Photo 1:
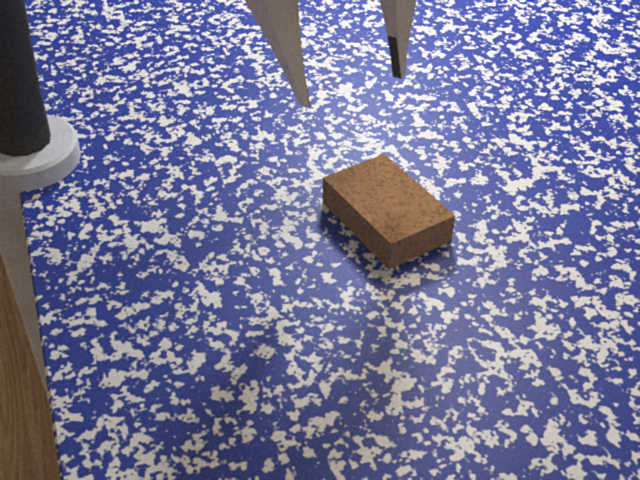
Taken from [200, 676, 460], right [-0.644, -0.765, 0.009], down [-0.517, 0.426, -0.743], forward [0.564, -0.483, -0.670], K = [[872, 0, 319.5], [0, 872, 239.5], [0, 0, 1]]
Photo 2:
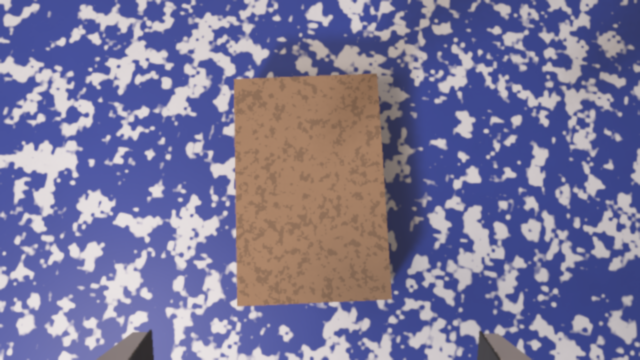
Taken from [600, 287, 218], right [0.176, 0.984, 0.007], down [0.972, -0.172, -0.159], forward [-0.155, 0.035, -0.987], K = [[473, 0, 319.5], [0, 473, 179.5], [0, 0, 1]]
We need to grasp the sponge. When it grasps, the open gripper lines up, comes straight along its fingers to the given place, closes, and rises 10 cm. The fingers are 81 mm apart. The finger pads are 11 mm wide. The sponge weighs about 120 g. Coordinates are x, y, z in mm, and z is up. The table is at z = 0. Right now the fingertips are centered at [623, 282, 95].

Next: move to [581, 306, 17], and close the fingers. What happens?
A finger hits the sponge on the way in.

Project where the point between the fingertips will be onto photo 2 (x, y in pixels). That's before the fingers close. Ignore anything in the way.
[353, 204]

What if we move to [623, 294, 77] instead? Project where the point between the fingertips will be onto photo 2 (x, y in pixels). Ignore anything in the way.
[356, 331]

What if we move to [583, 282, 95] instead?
[289, 193]

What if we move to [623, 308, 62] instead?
[396, 315]

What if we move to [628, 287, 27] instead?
[328, 327]
